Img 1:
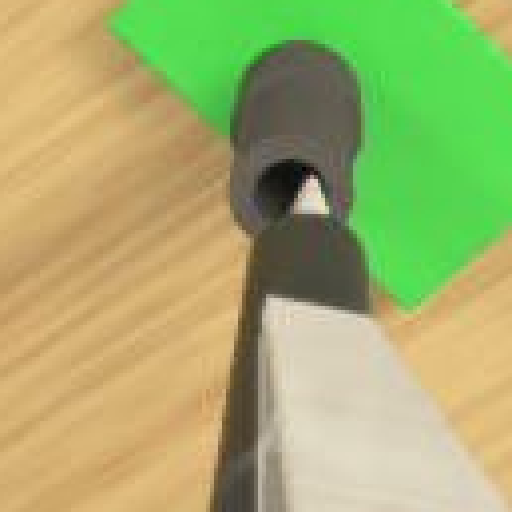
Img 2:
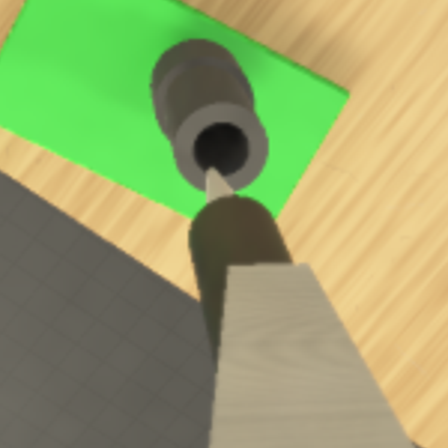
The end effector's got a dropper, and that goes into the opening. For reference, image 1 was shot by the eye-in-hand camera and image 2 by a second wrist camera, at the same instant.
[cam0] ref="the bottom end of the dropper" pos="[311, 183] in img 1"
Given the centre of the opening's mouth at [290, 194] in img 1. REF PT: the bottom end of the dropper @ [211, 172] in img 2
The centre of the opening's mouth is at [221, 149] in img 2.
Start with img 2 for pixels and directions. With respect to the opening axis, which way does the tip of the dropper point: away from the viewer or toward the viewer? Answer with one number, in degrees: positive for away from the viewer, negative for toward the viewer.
0
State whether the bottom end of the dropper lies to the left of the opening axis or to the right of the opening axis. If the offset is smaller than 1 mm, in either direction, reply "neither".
Left
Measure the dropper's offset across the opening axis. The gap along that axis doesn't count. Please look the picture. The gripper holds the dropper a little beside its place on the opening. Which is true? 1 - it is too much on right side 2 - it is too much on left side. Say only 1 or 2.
2
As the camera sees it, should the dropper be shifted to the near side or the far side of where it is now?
the near side
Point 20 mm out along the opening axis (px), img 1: [286, 244]
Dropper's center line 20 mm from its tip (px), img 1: [309, 232]
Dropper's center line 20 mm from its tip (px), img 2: [224, 210]
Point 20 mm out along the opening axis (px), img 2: [234, 183]
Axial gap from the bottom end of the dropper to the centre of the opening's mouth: 3.1 mm
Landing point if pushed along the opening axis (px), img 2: [210, 167]
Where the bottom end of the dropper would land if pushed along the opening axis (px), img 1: [311, 176]
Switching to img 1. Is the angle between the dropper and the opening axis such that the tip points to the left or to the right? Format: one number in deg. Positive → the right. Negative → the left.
0
